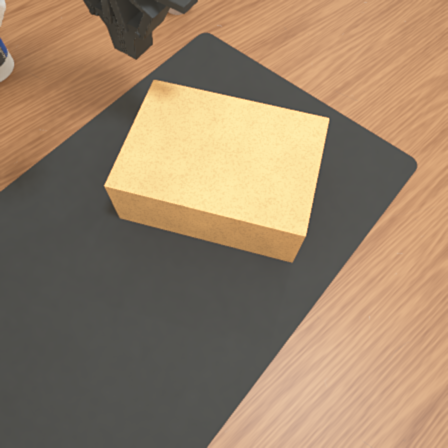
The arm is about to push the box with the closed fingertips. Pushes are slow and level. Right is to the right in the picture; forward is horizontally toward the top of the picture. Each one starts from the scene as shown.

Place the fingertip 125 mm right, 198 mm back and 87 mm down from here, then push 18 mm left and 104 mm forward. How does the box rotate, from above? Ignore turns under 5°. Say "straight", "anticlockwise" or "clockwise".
anticlockwise

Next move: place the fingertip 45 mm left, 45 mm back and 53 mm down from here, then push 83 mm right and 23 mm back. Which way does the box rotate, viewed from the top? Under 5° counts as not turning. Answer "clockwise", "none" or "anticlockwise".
none
